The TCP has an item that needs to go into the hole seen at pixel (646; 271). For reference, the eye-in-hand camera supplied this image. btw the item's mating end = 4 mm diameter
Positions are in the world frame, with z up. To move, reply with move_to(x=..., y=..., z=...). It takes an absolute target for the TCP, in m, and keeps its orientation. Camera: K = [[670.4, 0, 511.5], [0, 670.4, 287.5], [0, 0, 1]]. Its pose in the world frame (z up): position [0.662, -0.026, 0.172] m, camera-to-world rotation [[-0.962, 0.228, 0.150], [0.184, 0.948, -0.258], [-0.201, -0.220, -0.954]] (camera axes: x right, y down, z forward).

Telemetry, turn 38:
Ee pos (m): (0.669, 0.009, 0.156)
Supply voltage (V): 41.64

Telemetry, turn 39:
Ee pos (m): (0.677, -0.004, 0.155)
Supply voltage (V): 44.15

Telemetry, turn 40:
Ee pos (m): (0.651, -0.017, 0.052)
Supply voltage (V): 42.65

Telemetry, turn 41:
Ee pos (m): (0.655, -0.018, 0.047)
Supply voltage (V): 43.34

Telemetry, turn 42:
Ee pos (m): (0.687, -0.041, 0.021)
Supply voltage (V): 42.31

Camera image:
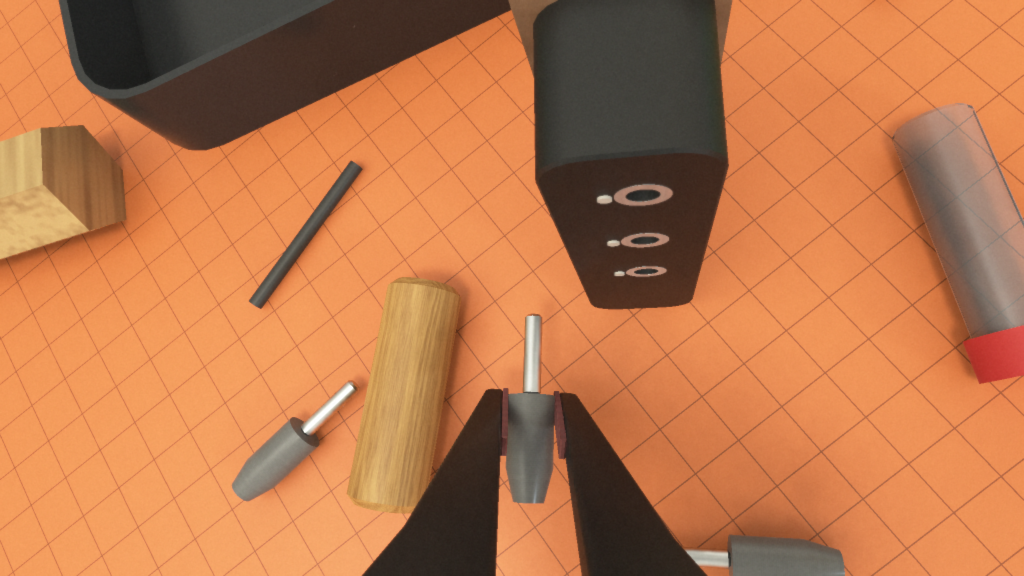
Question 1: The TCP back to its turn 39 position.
move_to(x=0.677, y=-0.004, z=0.155)

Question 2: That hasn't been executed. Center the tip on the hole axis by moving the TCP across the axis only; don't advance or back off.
move_to(x=0.662, y=-0.036, z=0.039)
